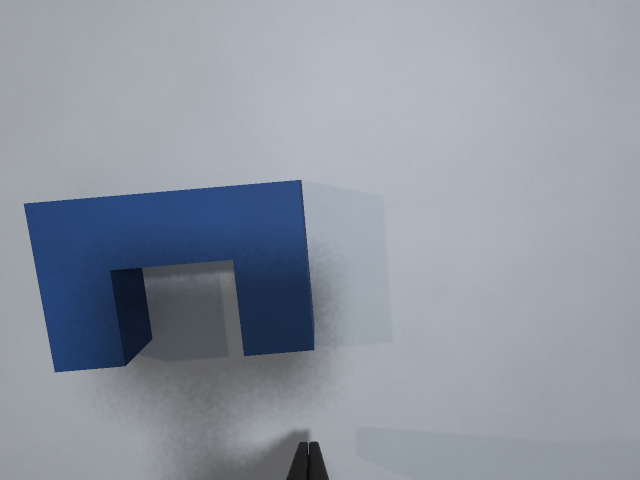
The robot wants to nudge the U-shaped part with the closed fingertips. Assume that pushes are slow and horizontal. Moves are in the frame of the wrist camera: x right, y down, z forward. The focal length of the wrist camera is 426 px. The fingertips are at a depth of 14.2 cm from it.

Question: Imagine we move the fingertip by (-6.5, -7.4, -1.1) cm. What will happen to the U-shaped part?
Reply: It slides, and turns clockwise by about 20° (seen from above).
